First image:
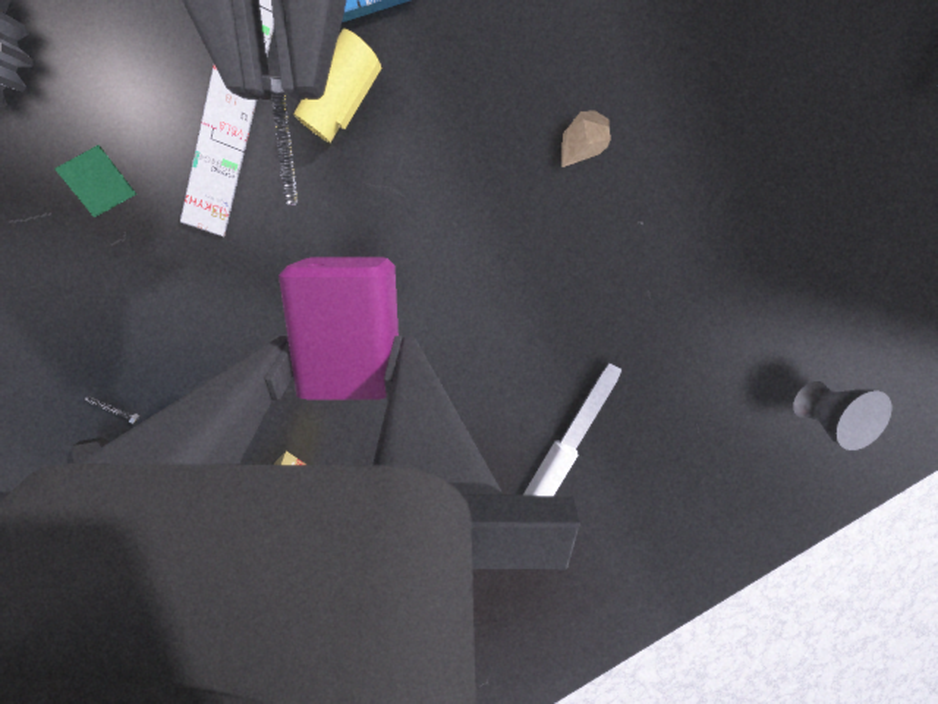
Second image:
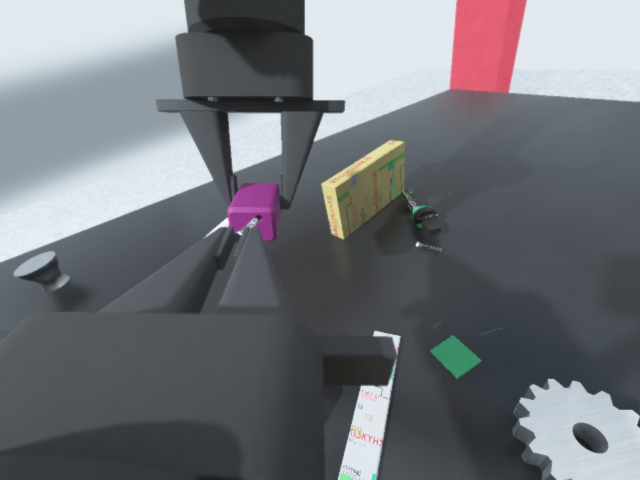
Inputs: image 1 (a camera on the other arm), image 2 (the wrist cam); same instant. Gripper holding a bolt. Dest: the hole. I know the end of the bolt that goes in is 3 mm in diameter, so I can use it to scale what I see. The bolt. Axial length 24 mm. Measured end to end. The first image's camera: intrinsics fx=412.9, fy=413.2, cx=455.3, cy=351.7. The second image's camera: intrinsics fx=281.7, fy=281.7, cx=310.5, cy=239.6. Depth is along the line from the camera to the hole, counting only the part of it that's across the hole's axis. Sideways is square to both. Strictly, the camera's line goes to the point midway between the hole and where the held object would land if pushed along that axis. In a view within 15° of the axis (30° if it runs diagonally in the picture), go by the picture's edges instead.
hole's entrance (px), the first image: (316, 265)
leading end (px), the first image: (291, 203)
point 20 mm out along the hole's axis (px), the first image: (306, 181)
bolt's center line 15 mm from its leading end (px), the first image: (282, 129)
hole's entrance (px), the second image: (258, 218)
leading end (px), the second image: (255, 220)
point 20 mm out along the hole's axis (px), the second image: (252, 238)
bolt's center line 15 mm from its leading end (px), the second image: (245, 230)
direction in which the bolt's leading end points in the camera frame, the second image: [0.11, -0.36, 0.92]
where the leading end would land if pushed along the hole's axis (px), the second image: (260, 206)
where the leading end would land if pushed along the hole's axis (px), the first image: (300, 269)

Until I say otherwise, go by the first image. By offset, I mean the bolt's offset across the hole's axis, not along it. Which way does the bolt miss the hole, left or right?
left

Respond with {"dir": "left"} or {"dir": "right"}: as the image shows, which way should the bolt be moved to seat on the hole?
{"dir": "right"}

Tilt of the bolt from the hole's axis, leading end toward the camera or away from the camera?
away

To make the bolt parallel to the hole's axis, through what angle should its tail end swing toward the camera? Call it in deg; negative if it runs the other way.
-14

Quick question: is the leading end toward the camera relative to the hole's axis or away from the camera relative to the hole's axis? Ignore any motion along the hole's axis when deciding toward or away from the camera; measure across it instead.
toward

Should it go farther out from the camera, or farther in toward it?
Farther out from the camera, 6.3 mm.
